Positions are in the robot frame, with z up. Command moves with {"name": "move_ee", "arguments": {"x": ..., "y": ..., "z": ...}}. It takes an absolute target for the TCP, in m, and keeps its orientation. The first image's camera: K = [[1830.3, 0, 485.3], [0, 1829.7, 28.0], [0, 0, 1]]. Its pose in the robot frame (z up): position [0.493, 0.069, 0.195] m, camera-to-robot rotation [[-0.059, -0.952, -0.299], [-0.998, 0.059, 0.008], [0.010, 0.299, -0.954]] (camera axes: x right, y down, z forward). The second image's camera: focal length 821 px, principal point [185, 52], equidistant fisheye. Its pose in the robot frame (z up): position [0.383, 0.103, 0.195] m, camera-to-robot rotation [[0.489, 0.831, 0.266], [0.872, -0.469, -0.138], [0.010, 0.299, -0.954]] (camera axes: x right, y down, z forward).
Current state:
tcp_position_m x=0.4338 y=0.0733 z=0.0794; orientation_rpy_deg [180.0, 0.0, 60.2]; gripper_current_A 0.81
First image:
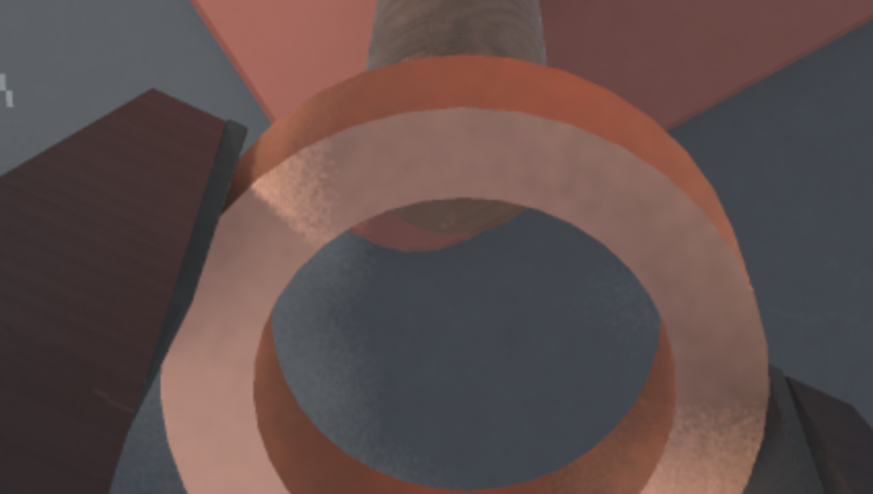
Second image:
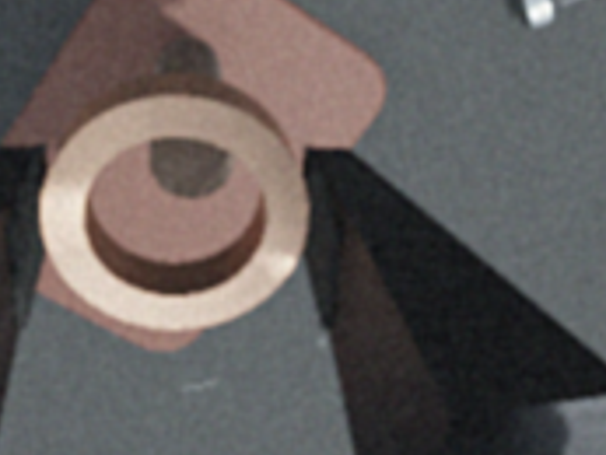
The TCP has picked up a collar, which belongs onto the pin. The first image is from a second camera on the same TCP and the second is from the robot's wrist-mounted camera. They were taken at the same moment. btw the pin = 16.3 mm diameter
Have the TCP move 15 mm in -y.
{"name": "move_ee", "arguments": {"x": 0.4338, "y": 0.0583, "z": 0.0794}}
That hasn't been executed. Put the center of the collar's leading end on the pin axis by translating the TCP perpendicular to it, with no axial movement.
{"name": "move_ee", "arguments": {"x": 0.4393, "y": 0.0738, "z": 0.0794}}
